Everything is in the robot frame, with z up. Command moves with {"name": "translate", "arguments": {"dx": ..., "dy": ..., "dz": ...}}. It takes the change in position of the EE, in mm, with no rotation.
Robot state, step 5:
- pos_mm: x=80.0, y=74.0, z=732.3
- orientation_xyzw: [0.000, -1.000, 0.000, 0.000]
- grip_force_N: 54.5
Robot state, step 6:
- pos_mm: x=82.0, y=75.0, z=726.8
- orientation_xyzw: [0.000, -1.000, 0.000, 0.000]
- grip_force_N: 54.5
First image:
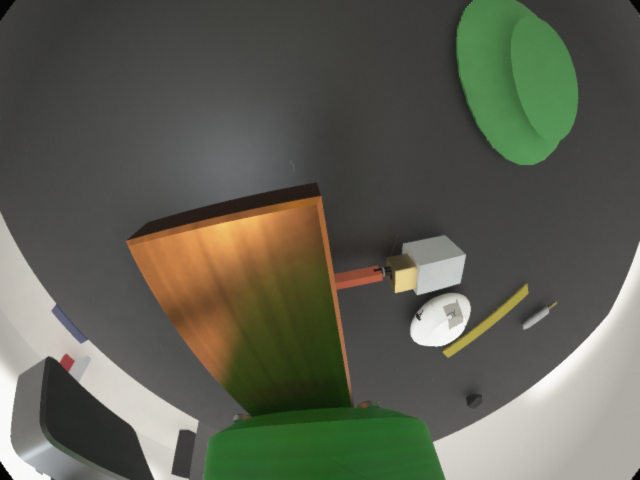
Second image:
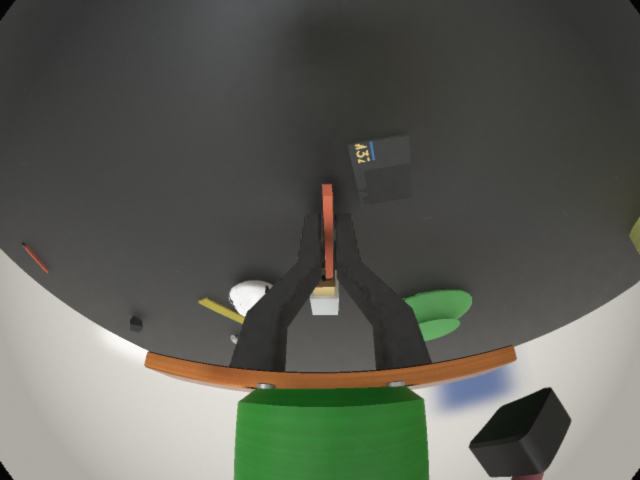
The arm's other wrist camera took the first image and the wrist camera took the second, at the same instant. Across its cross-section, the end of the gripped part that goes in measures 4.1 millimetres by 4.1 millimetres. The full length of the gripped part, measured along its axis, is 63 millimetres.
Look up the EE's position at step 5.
x=80.0, y=74.0, z=732.3
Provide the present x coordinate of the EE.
82.0 mm
